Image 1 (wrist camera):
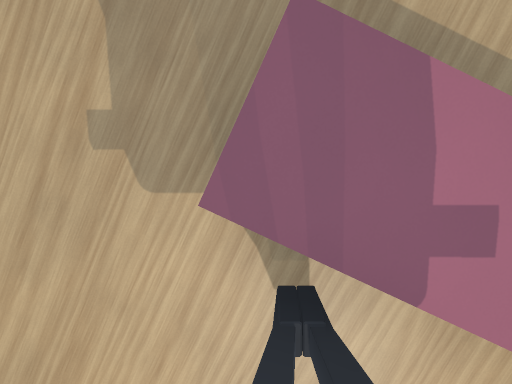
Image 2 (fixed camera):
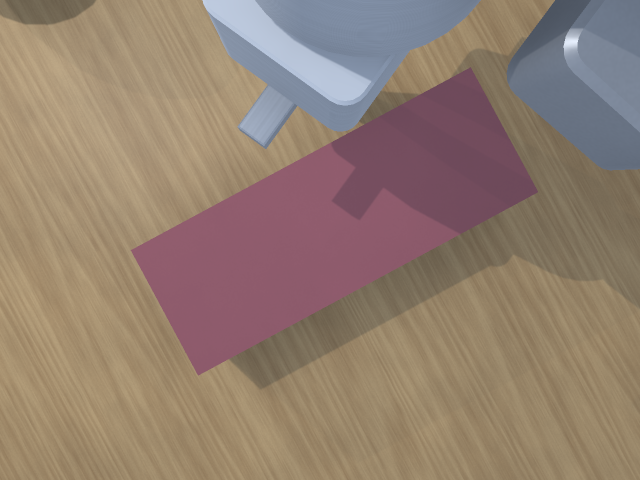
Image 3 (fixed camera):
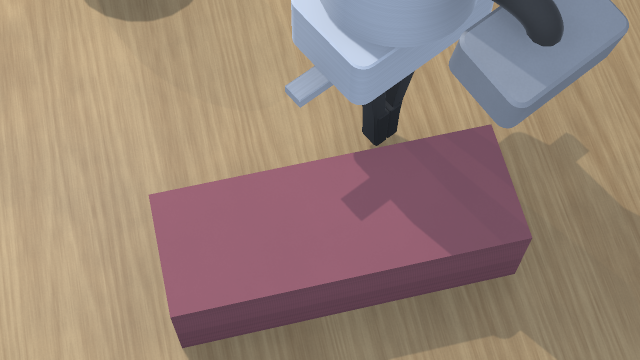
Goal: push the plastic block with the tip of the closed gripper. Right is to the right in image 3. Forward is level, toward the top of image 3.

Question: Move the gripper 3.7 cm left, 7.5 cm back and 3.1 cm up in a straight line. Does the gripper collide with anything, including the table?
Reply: Yes.
